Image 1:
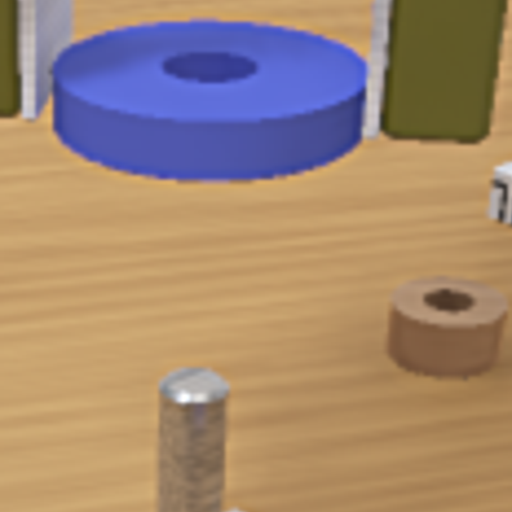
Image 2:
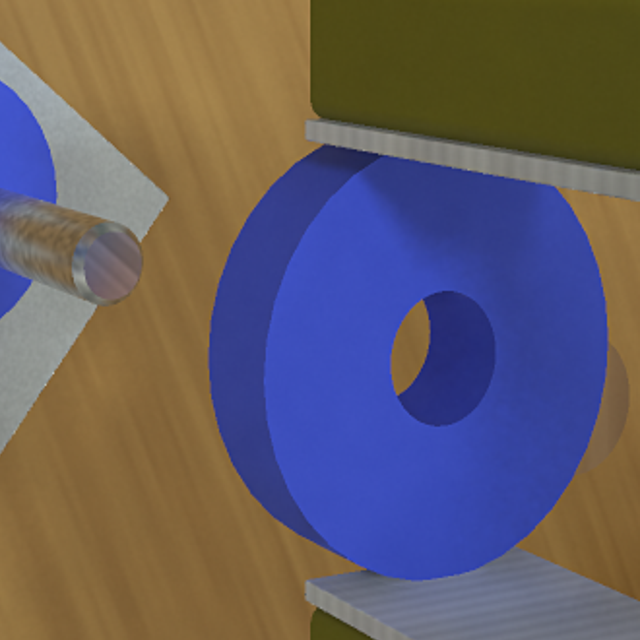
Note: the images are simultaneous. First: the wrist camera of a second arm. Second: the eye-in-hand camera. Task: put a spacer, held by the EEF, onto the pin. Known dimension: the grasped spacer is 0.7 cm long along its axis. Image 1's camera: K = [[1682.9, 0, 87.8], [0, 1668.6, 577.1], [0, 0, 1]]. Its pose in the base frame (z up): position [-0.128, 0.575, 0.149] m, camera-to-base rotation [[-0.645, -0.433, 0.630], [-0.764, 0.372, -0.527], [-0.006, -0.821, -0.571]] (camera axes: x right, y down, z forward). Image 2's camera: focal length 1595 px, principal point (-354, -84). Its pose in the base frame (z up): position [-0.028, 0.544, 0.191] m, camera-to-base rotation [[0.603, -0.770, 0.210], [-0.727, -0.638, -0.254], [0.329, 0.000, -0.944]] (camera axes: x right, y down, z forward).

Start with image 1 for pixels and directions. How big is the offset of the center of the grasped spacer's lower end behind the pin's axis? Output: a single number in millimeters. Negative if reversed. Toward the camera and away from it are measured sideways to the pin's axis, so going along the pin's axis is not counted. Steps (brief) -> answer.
Image 1: leading end at (208, 125), pin at (193, 380)
Image 2: leading end at (379, 337), pin at (112, 265)
Let g be the gap along the axis, d the offset away from image 1's camera, and s the offset to the right in image 1
s ≈ 0.7 mm
In image 1 it looks 30.4 mm out along the axis: 0.88 g + 0.47 d = 30.4
In image 2 it looks -1.6 mm across the axis (down is positive): -0.44 d + 0.9 s = -1.6
Solving: g = 31.8 mm, d = 5.1 mm
Answer: 5.1
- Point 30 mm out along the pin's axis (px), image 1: (201, 154)
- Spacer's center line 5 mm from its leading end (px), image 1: (209, 84)
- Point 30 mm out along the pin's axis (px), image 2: (319, 336)
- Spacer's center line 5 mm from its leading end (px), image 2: (424, 352)
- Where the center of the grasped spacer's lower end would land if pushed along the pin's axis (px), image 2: (152, 263)
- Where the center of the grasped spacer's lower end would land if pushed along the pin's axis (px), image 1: (199, 362)

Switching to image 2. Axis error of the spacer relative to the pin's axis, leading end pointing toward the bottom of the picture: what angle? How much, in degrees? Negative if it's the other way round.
0

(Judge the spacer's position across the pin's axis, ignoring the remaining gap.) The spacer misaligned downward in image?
No

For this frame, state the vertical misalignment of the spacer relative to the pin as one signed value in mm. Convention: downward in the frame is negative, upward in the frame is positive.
+1.6 mm
